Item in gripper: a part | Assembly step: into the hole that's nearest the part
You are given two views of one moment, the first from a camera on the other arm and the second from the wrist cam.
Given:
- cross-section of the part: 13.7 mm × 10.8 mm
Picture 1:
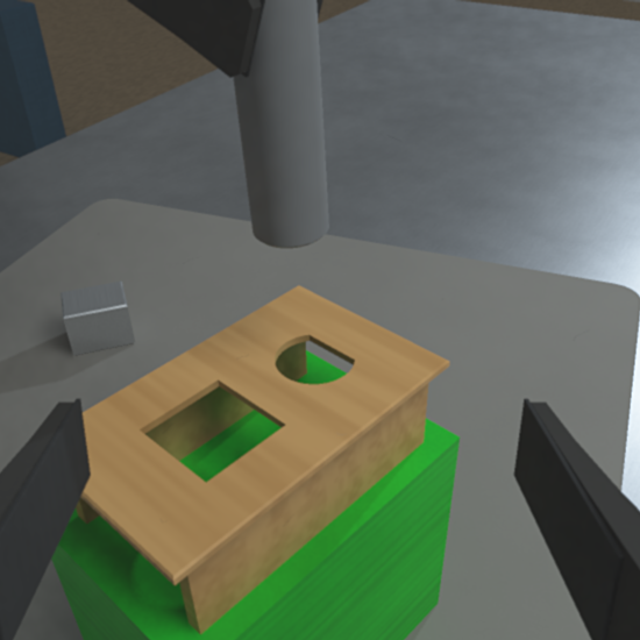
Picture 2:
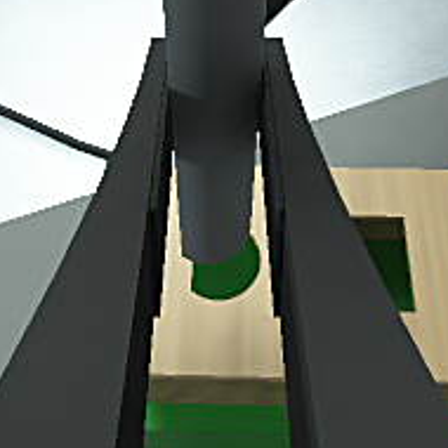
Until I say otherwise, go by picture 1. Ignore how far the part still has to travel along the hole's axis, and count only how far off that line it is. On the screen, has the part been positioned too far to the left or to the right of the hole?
It has been positioned too far to the left.
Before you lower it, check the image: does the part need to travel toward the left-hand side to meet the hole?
No
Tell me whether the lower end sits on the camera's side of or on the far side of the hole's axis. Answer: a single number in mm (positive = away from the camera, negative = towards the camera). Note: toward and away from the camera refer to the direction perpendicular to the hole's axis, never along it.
5
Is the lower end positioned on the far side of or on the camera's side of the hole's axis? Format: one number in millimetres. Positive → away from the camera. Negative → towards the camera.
5
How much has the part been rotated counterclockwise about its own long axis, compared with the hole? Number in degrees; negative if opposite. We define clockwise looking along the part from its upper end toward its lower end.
2
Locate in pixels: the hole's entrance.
(314, 358)
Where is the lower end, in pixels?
(291, 231)
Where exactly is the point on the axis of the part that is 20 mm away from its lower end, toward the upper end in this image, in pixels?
(281, 121)
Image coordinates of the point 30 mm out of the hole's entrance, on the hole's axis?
(310, 219)
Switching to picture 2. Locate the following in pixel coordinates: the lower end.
(207, 223)
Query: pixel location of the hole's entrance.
(218, 258)
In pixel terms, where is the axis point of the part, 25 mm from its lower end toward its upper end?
(206, 141)
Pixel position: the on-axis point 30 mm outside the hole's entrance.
(215, 175)
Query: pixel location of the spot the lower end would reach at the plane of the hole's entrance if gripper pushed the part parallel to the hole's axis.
(211, 289)
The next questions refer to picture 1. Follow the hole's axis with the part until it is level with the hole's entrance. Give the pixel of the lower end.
(297, 343)
